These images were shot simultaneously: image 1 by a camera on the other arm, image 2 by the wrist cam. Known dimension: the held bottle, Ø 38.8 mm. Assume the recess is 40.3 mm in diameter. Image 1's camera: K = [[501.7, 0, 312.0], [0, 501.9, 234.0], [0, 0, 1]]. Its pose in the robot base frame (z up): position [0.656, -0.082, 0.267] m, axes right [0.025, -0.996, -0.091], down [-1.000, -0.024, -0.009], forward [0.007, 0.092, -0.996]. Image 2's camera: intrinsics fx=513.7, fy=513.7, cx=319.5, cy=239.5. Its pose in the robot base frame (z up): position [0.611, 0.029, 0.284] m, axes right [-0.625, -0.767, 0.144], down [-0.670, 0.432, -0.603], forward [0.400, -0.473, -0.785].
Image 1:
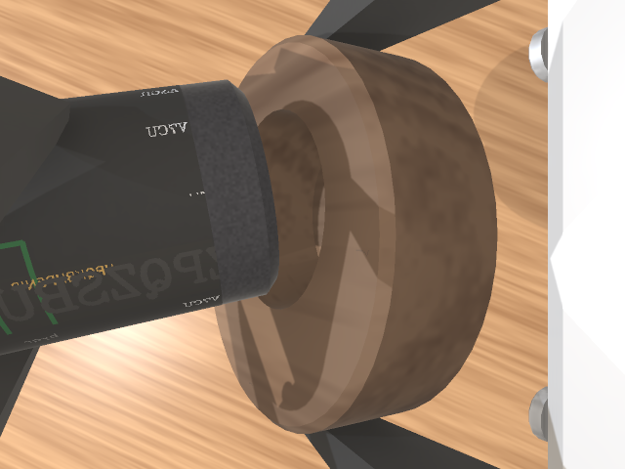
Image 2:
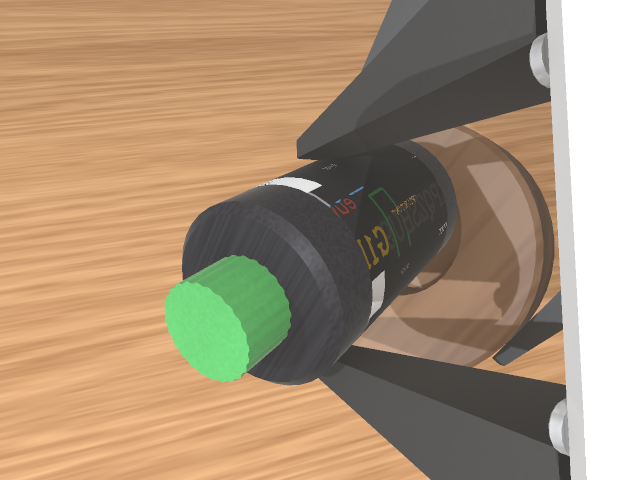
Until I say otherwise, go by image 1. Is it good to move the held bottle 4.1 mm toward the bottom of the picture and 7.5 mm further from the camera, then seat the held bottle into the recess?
No. Tilt the held bottle's tail end 12° toward the top of the picture and 15° nearer to the camera, pivoting on its leading end. Then make that move, and push it straight in.
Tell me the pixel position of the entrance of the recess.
[273, 210]
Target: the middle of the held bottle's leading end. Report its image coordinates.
[254, 188]
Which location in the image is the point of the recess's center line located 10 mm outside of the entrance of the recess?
[226, 208]
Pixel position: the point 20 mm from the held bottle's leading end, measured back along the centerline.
[141, 207]
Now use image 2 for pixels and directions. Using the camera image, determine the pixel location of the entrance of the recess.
[395, 229]
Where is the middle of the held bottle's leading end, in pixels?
[393, 201]
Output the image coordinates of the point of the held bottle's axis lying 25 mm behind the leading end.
[352, 229]
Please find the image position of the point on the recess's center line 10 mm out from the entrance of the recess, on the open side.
[382, 229]
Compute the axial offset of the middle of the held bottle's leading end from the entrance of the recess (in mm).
7.6 mm
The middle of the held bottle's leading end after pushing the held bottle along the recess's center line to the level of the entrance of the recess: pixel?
[403, 202]
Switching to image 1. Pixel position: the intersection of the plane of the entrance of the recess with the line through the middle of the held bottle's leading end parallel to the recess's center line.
[291, 189]
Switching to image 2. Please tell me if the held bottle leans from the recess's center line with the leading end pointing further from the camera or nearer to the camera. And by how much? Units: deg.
Nearer, 1°
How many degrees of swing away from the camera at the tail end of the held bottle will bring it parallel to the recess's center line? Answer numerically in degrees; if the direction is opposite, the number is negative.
-1
